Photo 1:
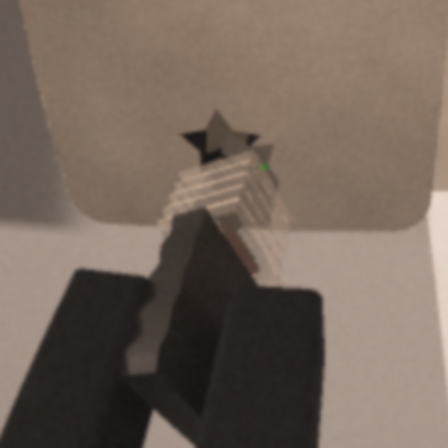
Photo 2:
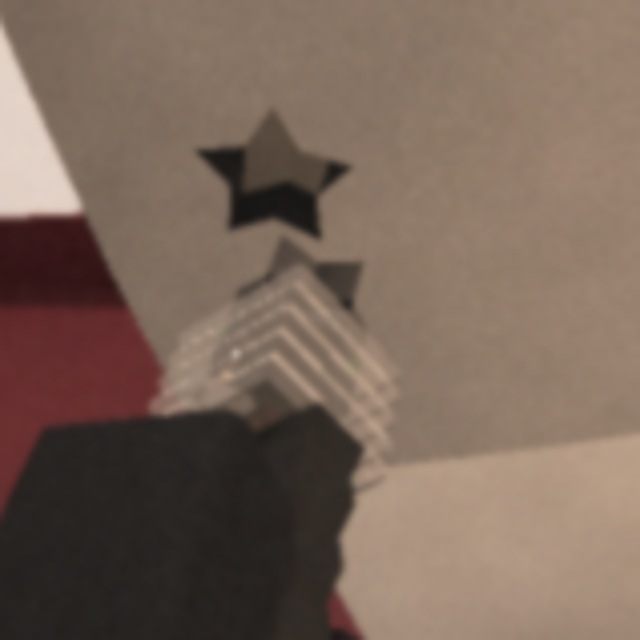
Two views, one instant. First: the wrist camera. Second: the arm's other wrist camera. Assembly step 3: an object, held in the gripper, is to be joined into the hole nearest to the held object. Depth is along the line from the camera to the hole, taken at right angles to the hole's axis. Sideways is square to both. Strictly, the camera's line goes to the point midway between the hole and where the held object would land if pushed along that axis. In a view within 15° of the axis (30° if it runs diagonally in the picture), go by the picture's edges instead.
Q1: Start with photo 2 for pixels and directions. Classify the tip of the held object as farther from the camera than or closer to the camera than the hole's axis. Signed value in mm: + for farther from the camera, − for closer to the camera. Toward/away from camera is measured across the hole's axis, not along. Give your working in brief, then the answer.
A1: Photo 2: tip at (309, 290), hole at (273, 180)
Photo 1: tip at (246, 162), hole at (220, 146)
Let g be the gap along the axis, d the offset away from photo 2's camera, and s the offset to the right in photo 2
s ≈ 6.0 mm
In photo 2 it looks 7.8 mm out along the axis: 0.58 g + 0.81 d - 0.04 s = 7.8
In photo 1 it looks 4.8 mm across the axis (right is positive): 0.97 d + 0.22 s = 4.8
Solving: g = 8.9 mm, d = 3.6 mm
=> 3.6
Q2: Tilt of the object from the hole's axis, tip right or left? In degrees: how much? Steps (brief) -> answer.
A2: Tip at (309, 290)
10 mm back along its center line: (286, 364)
If it were straight, that would be at (288, 368)
The difference has a component of 3.0 px left
At about 12.49 px/mm, that's 3.0 / 12.49 = 0.2 mm
Its tail end leans asin(0.2 / 10) = 1° that way, so its tip points right
=> 1° right
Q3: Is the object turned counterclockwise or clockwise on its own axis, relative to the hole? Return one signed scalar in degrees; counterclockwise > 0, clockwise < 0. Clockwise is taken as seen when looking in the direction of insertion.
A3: 22
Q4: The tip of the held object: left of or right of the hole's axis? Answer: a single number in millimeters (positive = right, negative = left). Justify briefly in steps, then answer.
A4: Tip at (309, 290), hole at (273, 180)
Gap along the axis ≈ 9.0 mm
Pushed straight in, it lands at (325, 230)
Its miss has a component of 65.0 px right
Scale that way ≈ 10.82 px/mm
Offset = 65.0 / 10.82 = 6.0 mm
=> 6.0
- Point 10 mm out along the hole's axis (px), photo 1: (210, 180)
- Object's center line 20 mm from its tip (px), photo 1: (221, 247)
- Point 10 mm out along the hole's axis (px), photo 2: (249, 245)
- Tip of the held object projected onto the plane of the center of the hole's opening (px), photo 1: (253, 131)
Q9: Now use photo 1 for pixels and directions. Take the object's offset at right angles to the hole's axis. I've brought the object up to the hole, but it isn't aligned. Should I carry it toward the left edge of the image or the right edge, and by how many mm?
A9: The left edge, 5.0 mm
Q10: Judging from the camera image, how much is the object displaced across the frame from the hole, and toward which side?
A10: 5.0 mm toward the right
